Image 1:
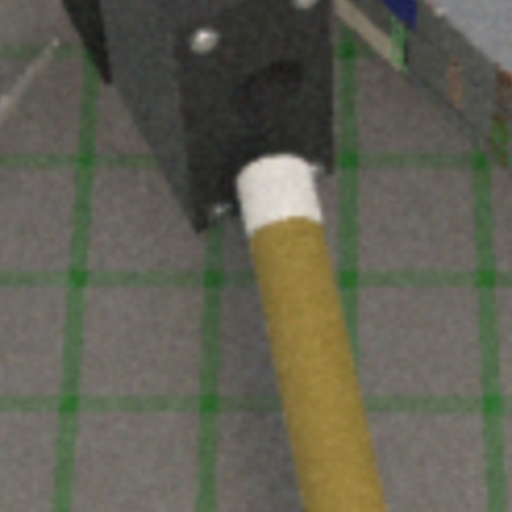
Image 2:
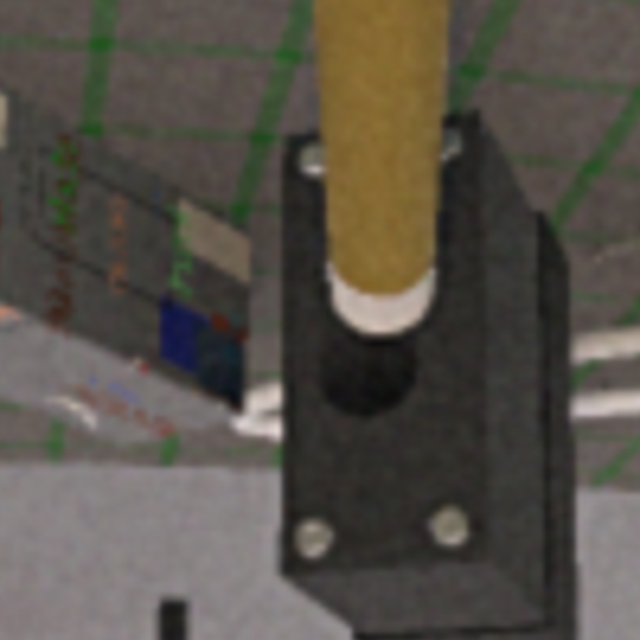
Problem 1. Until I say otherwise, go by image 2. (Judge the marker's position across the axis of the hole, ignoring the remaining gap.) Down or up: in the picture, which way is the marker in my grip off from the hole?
up
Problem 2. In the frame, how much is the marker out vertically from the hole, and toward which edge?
6.9 mm, toward the top edge
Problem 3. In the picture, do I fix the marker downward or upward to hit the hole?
Fix it downward in the picture.
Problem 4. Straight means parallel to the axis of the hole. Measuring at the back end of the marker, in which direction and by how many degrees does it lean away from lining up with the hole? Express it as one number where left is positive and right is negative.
-16°
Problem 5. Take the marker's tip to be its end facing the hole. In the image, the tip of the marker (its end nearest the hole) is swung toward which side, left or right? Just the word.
left
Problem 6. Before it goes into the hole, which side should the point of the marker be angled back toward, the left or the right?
It should be angled back toward the right.
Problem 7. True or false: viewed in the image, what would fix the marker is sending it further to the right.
False
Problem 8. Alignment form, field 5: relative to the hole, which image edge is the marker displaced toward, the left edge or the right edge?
Right edge
